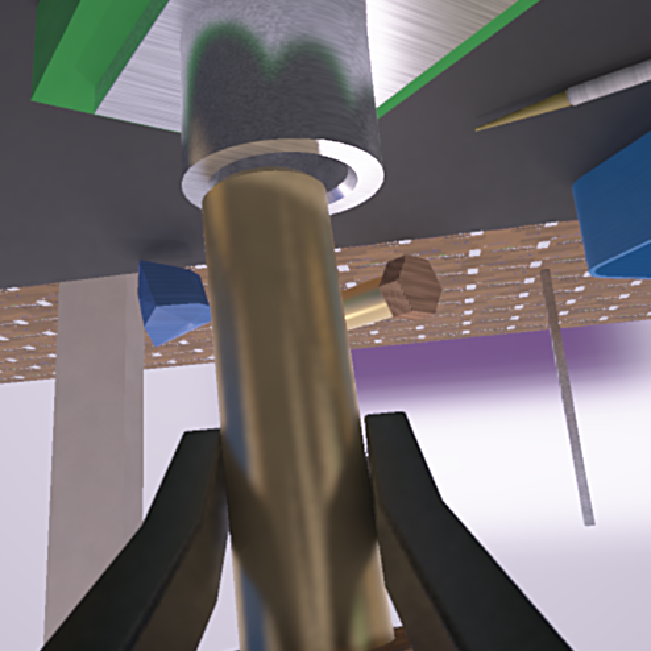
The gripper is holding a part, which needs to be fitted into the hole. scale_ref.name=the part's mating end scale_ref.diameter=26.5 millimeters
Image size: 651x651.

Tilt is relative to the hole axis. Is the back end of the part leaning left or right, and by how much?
Right, 3.6°
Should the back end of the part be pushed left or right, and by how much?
Left, 3.6°
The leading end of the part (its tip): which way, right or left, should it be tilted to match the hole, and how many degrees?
Right, 3.6°
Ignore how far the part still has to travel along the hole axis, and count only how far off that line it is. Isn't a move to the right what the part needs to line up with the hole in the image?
Yes
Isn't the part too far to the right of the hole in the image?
No
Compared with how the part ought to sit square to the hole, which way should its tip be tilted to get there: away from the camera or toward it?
Toward it
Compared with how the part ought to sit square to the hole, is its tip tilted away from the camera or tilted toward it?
Away from the camera
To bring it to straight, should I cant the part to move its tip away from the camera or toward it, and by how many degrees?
Tip toward the camera, 2.2°
